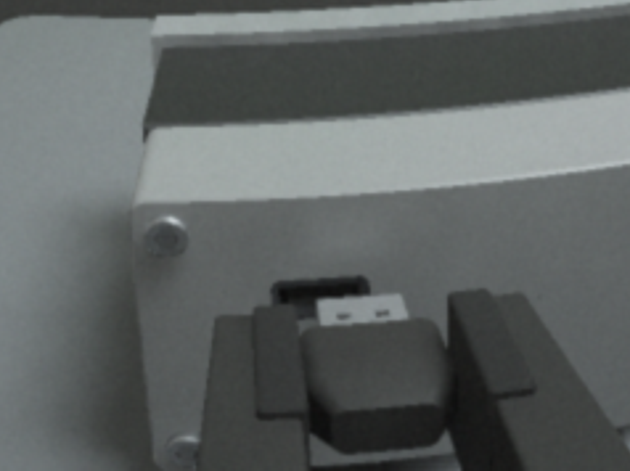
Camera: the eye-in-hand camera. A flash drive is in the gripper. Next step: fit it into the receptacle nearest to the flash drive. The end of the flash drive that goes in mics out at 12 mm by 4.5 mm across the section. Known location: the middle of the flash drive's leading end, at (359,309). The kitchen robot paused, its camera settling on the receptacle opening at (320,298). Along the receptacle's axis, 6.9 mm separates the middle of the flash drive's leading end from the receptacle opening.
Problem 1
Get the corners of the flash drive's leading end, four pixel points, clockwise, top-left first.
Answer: (316,299), (401,293), (401,319), (317,325)
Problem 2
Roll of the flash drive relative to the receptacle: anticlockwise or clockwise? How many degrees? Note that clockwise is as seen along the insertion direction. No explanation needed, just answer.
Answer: 0°
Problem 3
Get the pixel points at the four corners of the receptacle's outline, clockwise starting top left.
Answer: (278,287), (362,281), (362,309), (279,314)
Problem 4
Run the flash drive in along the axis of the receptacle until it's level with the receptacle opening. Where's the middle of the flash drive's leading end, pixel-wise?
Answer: (354,288)
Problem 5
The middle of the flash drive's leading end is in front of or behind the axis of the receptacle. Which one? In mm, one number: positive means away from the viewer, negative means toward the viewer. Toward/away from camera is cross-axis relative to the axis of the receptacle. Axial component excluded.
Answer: -0.7
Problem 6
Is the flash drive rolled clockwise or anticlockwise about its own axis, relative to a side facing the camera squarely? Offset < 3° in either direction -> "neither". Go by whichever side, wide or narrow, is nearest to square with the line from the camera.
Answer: clockwise
